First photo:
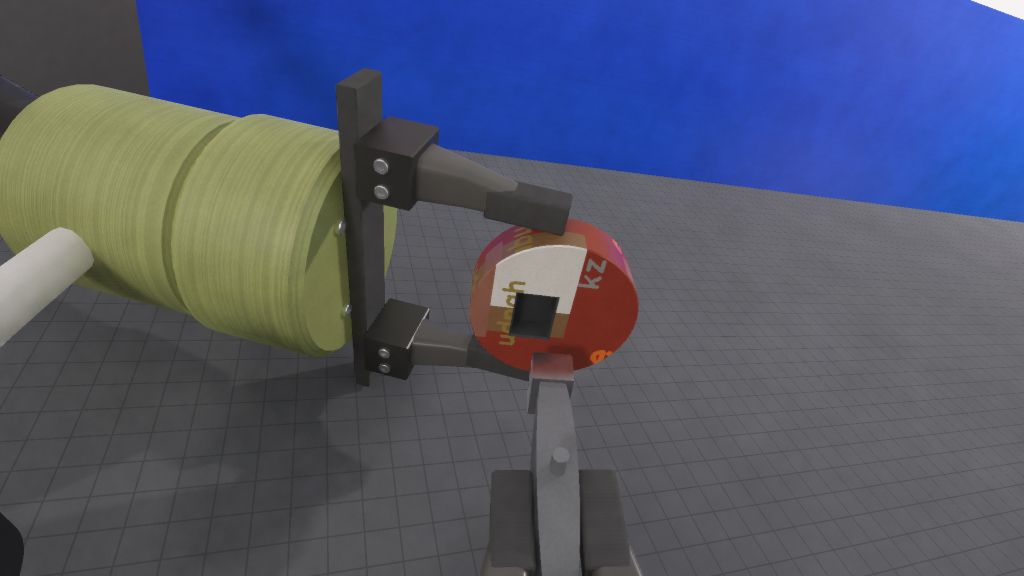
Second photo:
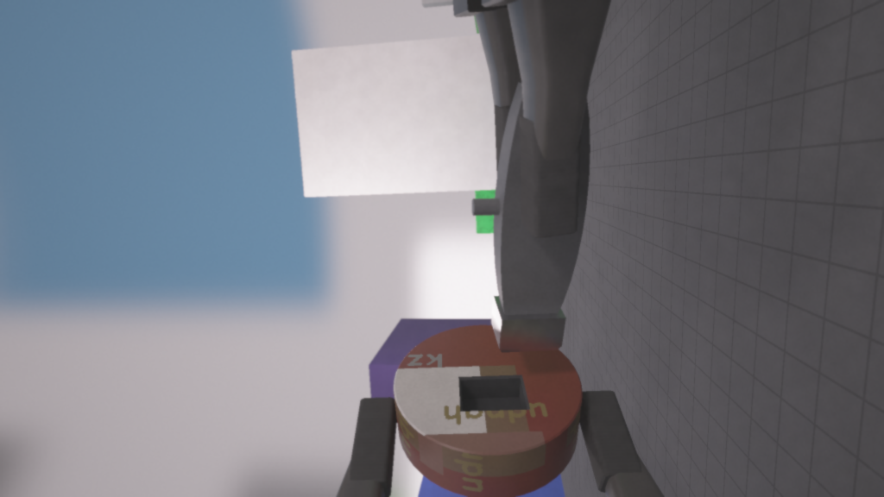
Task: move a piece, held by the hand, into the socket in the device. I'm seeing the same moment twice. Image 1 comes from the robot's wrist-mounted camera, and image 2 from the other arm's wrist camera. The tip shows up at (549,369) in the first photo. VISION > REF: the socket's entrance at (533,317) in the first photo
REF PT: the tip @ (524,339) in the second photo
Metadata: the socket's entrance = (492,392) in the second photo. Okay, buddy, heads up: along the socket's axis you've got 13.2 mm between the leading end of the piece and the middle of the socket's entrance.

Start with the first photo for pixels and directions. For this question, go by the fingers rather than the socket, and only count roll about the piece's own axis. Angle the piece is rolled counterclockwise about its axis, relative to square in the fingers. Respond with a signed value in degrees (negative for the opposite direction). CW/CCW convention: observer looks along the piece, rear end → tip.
-4

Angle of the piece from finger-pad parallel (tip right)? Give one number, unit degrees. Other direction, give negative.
+2

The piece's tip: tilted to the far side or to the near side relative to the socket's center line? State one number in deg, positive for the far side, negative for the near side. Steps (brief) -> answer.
If it were straight, the piece would be seen about 47° from end-on
It's seen about 49° from end-on
Its rear end leans 49 - 47 = 2° to the far side, so its tip points to the near side
Final answer: -2

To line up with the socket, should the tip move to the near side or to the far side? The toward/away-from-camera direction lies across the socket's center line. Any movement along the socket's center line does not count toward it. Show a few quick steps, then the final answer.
The first photo: tip at (549,369), socket at (533,317)
The second photo: tip at (524,339), socket at (492,392)
Let g be the gap along the axis, d the offset away from the first photo's camera, and s the offset to the right in the first photo
s ≈ 4.1 mm
In the first photo it looks 16.7 mm out along the axis: 0.66 g + 0.75 d - 0.01 s = 16.7
In the second photo it looks 8.8 mm across the axis (right is positive): 0.95 d - 0.31 s = 8.8
Solving: g = 13.3 mm, d = 10.6 mm
Final answer: Near side

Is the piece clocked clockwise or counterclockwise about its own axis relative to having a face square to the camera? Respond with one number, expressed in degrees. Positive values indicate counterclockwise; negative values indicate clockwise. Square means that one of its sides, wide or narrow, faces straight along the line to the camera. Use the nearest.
-8

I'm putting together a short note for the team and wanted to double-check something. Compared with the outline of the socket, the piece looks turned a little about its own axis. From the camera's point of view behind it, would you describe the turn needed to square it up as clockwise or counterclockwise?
Clockwise

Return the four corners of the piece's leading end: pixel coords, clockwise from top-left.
(534,352), (569,354), (563,386), (529,384)

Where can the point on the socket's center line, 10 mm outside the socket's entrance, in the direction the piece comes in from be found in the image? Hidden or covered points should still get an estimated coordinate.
(534,338)

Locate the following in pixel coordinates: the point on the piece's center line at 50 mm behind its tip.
(554,529)

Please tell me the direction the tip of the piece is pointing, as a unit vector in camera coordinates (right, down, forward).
[0.03, -0.65, 0.76]

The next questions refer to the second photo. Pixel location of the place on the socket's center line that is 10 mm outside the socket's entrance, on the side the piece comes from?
(492,363)

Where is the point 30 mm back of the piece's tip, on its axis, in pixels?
(534,242)

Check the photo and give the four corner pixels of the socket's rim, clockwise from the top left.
(460,378), (520,376), (527,407), (462,409)

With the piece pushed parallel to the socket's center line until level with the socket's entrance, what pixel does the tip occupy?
(523,376)

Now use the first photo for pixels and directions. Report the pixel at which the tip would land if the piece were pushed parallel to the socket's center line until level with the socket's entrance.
(547,340)

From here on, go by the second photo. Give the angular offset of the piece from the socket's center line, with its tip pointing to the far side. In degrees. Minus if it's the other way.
+1
